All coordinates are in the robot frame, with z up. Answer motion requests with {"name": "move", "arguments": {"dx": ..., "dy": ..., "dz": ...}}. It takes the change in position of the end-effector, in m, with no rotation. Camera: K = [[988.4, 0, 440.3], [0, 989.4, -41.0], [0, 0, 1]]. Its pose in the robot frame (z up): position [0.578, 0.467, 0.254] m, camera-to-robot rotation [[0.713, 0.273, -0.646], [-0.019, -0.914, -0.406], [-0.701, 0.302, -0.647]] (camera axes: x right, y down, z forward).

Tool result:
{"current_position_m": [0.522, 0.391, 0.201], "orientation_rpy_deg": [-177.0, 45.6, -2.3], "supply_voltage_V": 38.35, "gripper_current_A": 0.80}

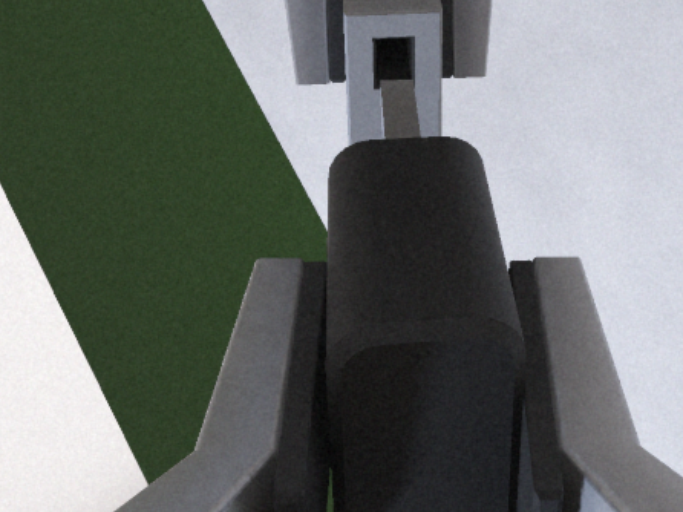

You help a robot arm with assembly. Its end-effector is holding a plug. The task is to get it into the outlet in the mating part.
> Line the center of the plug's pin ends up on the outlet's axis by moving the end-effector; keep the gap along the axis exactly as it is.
{"name": "move", "arguments": {"dx": 0.000, "dy": 0.000, "dz": 0.000}}

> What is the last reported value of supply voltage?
38.35 V
